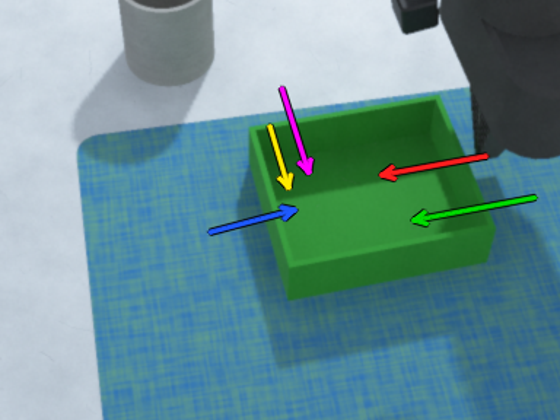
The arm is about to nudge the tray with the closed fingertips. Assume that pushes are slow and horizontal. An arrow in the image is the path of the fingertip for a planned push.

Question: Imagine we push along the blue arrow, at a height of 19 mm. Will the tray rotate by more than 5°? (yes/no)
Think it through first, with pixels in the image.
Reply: The push goes from (210, 232) to (294, 210).
In the image, it goes mostly right.
The center of mass is at (365, 199). Projected to the push's height, it's at (366, 194).
The push's line passes through the center of mass.
Pushing right, through the center of mass, slides it with almost no turn.
Answer: no
